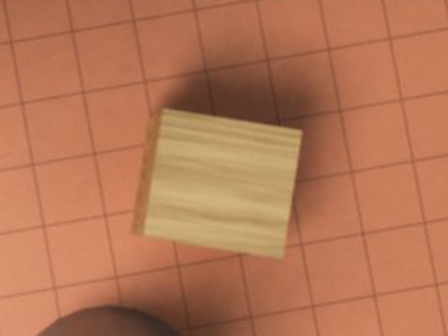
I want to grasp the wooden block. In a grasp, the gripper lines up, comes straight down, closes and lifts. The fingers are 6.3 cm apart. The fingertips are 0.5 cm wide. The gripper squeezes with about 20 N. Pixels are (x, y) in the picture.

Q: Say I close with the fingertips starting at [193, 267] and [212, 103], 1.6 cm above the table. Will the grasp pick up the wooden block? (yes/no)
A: yes
